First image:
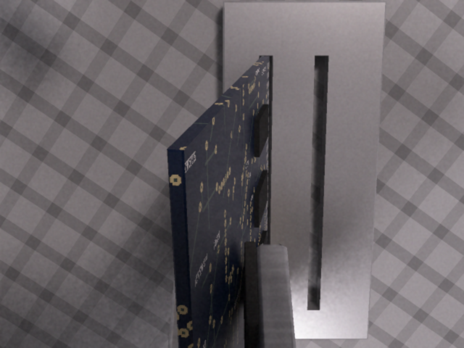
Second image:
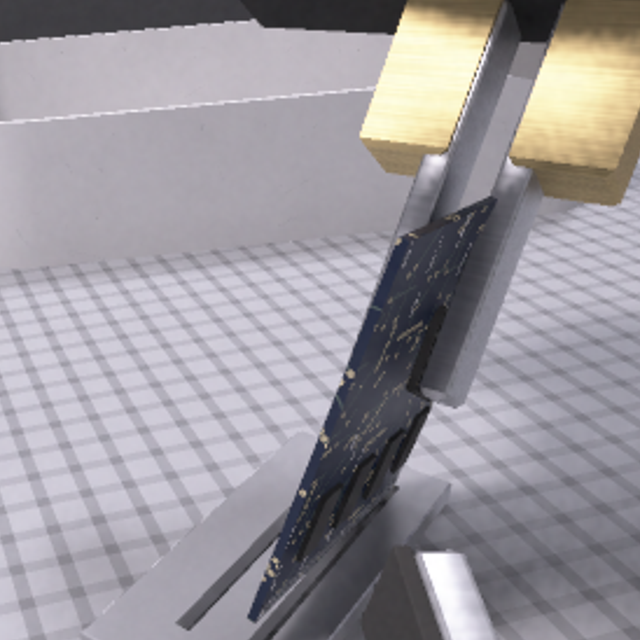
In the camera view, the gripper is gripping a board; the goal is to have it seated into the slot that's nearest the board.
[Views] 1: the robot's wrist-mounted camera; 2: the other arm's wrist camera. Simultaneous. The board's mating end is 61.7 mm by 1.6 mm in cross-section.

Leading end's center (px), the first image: (264, 190)
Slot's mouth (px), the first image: (264, 189)
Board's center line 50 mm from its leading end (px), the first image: (223, 316)
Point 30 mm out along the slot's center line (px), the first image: (274, 224)
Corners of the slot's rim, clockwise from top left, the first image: (259, 55), (273, 55), (269, 310), (256, 310)
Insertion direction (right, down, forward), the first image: [0.00, -0.19, 0.98]
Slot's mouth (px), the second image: (326, 562)
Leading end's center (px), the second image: (328, 546)
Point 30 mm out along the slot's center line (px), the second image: (342, 436)
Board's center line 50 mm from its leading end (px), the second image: (429, 316)
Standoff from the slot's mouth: 5 mm
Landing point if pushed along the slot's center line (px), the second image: (325, 564)
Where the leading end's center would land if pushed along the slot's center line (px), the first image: (263, 186)
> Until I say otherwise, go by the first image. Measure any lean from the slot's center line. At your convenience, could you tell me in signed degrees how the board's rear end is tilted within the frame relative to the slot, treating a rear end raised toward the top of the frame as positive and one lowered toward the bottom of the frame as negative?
-8.6°
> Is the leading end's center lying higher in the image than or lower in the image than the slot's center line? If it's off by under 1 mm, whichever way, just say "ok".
ok
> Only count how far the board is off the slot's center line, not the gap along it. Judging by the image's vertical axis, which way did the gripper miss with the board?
Up
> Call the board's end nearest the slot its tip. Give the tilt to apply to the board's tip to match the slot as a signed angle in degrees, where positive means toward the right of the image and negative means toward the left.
-10.2°
